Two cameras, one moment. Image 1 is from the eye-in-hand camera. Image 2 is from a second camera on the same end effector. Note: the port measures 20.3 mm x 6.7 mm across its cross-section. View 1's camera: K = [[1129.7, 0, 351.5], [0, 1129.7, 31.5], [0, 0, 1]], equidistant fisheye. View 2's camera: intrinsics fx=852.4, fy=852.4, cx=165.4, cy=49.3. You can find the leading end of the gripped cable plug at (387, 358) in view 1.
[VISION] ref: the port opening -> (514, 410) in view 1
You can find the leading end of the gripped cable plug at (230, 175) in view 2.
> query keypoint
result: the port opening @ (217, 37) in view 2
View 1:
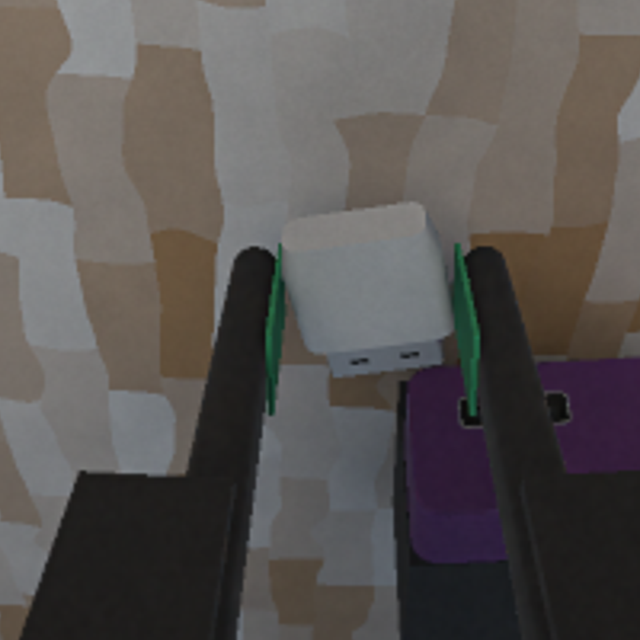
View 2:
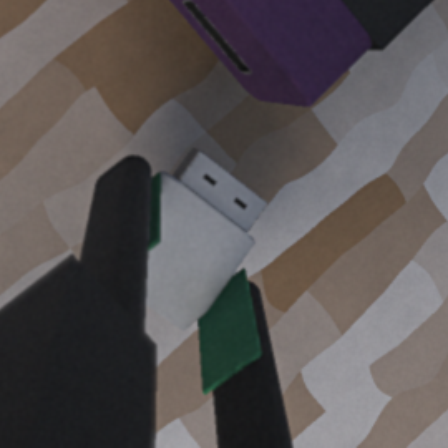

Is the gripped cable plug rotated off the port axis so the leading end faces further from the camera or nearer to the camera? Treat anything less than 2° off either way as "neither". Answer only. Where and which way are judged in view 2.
nearer
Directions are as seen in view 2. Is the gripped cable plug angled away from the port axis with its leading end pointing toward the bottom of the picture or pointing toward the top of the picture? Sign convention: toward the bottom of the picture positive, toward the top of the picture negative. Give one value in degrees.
-10
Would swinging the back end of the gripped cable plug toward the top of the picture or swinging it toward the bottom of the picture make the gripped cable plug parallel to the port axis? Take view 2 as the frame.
up
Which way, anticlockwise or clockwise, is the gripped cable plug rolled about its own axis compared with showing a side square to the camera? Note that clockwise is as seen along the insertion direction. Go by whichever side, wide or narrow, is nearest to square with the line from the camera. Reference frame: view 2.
clockwise
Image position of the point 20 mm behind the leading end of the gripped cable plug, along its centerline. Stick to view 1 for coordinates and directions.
(367, 280)
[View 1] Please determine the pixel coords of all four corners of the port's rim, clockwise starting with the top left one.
(459, 398), (564, 393), (570, 421), (462, 426)
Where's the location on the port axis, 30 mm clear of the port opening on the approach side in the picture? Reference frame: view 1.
(532, 304)
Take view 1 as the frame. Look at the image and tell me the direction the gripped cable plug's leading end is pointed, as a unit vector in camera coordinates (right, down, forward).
[0.19, 0.83, 0.53]
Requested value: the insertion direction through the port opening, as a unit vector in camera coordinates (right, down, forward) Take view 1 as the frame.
[0.00, 0.83, 0.56]
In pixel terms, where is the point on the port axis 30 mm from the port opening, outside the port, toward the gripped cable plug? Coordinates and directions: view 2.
(115, 131)
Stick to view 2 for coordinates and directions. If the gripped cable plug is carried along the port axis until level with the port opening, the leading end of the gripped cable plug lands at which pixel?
(287, 119)
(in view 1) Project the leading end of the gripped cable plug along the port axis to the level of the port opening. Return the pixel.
(385, 417)
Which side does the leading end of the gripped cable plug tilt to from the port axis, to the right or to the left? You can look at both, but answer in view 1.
right
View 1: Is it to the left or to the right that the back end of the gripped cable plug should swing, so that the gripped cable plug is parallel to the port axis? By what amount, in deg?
11° right
